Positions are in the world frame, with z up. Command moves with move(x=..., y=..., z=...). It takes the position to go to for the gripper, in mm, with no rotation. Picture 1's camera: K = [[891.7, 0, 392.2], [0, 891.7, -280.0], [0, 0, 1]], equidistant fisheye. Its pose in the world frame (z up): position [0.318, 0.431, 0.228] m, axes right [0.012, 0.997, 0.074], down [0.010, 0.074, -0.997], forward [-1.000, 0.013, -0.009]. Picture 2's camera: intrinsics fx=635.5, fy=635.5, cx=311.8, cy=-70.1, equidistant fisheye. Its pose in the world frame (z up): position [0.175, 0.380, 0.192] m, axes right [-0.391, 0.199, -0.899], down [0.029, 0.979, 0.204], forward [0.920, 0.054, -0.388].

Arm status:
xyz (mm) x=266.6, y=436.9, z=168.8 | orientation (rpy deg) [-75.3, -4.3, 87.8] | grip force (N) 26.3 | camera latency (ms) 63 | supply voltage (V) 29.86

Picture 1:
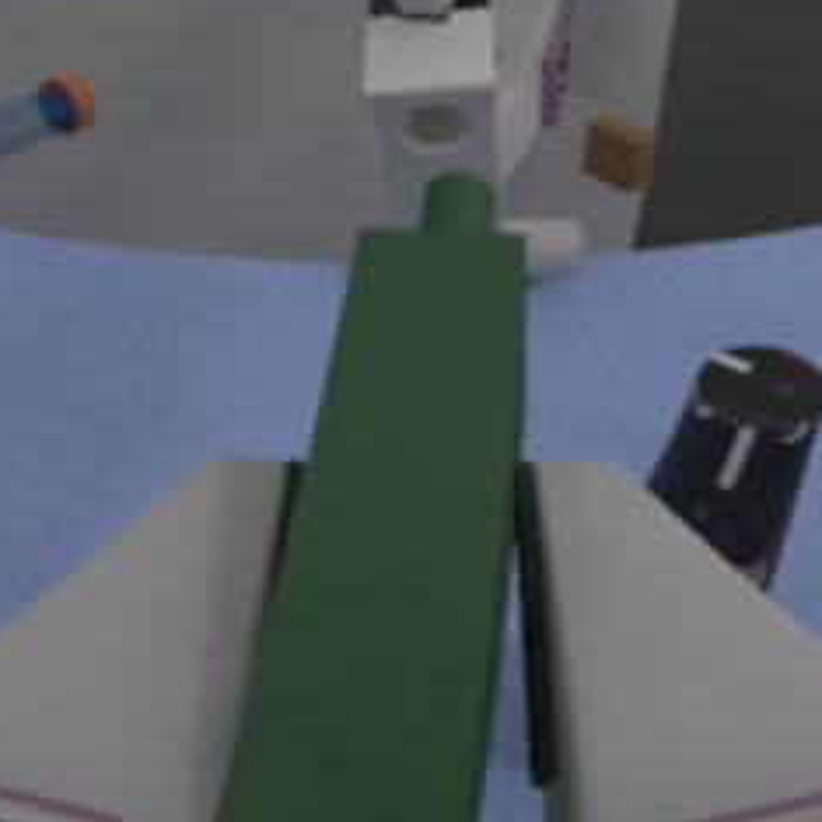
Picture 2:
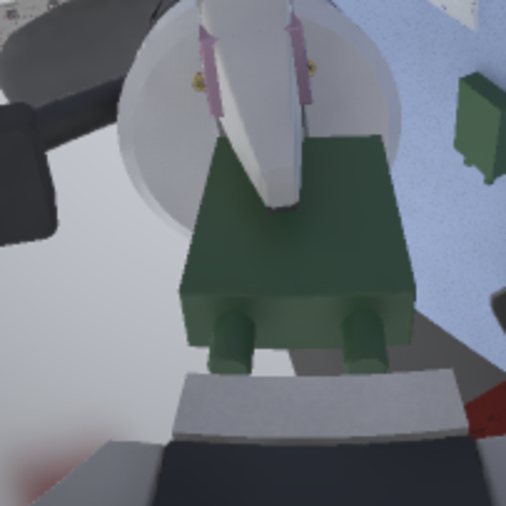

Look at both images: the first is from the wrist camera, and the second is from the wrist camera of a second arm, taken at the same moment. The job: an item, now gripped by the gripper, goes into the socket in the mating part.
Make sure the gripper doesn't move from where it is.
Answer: move(x=266.6, y=436.9, z=168.8)
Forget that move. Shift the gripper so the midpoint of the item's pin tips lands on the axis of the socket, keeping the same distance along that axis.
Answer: move(x=265.3, y=435.2, z=165.8)
